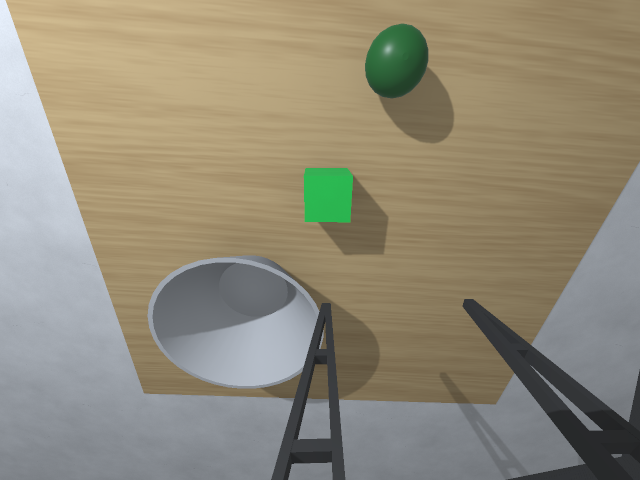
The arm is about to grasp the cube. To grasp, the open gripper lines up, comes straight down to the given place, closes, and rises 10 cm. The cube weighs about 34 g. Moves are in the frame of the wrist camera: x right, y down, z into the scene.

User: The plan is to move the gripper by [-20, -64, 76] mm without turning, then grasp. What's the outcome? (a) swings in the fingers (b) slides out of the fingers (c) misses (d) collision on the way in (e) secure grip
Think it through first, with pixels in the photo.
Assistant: Open fingertips: [301, 201] and [383, 199]
Their height above the table: 10 mm
Way in: clear.
The fingers overlap it by 24 mm from their tips.
Width at the pads: 33 mm
Once gripped, the pads press on it about 5° from head-on.
Weight: about 34 g
Center of mass: [327, 193], 8 mm horizontally from the middle of where it's gripped
The pads can hold that.
Answer: e

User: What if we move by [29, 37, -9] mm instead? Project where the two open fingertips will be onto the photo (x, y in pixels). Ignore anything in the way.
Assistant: [393, 391] and [535, 387]

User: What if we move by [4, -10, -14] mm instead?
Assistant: [340, 292] and [490, 288]

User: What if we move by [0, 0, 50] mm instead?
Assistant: [327, 287] and [421, 284]

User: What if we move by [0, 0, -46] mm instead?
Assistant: [336, 345] and [547, 339]
